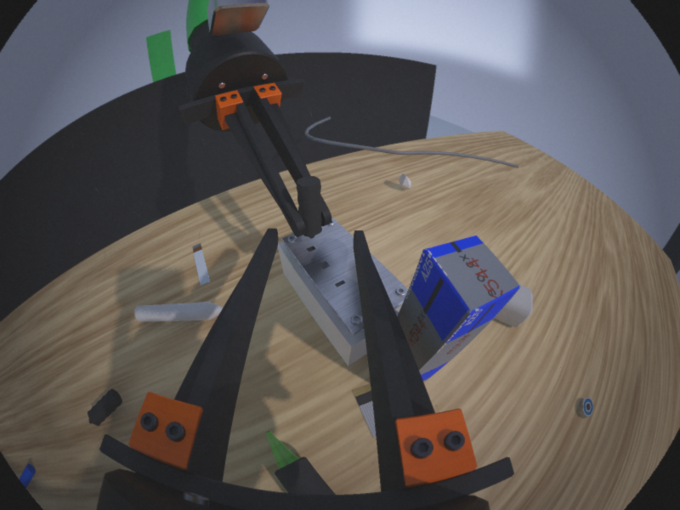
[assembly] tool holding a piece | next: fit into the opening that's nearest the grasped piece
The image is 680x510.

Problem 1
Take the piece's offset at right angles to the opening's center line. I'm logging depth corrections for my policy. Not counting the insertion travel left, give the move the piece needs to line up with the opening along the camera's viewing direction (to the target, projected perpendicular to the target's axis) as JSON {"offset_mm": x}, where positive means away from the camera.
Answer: {"offset_mm": -1}
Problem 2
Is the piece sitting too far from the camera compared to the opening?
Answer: Yes
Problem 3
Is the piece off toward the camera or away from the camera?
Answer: away from the camera
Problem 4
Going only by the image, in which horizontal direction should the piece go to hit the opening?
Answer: Leftward
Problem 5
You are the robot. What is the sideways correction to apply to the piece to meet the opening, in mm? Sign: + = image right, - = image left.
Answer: -1 mm
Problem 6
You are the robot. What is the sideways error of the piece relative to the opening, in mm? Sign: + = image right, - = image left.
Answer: +1 mm
